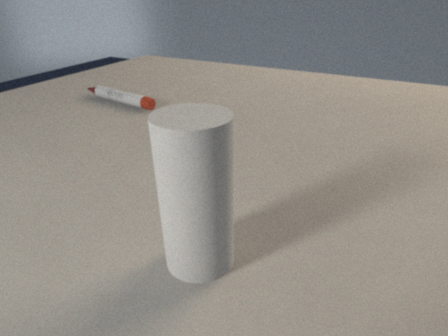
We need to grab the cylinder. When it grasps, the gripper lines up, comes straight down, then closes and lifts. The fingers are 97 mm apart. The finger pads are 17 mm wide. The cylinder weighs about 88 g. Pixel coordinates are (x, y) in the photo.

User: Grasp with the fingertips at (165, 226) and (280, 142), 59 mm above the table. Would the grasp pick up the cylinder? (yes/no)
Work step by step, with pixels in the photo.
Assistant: Way in: clear.
The fingers overlap it by 25 mm from their tips.
They meet a corner or a slope.
That's too steep for friction to hold.
Answer: no
